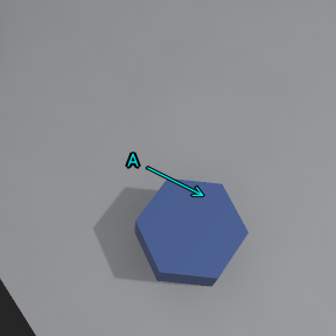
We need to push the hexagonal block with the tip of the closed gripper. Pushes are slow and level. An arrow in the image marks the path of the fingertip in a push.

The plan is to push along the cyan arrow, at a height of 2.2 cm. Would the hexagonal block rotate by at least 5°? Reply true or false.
true
